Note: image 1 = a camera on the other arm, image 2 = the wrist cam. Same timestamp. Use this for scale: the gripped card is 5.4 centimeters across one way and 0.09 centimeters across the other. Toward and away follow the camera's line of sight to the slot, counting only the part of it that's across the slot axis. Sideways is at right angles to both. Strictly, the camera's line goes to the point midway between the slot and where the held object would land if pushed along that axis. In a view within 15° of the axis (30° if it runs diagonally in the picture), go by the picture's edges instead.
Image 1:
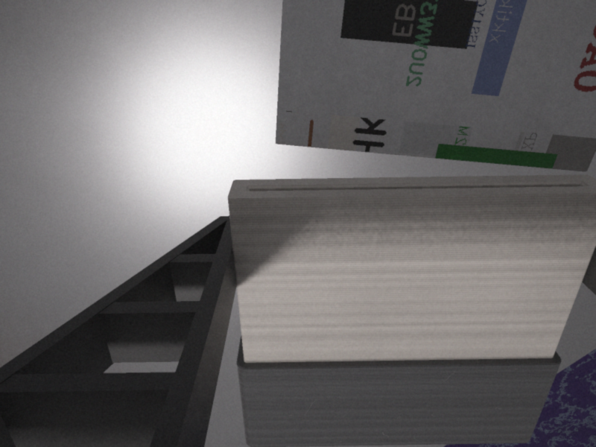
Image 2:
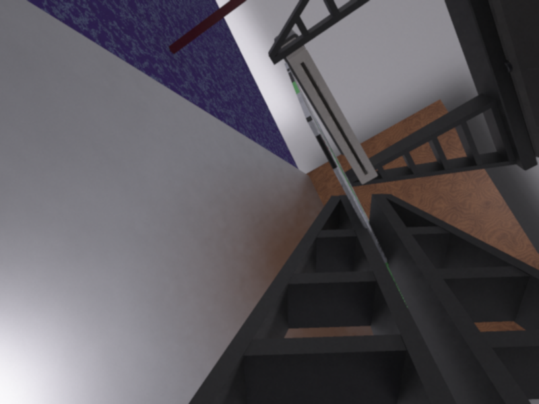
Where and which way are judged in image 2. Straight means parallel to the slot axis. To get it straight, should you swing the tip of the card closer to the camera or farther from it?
closer
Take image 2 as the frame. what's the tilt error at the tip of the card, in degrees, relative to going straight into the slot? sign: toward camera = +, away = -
-5°
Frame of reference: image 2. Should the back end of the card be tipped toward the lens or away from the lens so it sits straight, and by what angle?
Away from the lens, 5°
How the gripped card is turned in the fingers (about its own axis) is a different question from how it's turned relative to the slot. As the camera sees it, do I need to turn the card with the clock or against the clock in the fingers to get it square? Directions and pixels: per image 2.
with
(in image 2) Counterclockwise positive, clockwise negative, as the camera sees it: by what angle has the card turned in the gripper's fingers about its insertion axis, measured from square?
28°
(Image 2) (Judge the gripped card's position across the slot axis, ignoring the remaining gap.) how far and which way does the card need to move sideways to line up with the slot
7 mm right
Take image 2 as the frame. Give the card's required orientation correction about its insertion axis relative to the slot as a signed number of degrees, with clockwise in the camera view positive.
-3°
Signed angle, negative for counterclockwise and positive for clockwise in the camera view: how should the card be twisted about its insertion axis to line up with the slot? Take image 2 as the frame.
-3°
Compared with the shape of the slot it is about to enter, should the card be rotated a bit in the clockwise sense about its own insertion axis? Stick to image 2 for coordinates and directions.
No
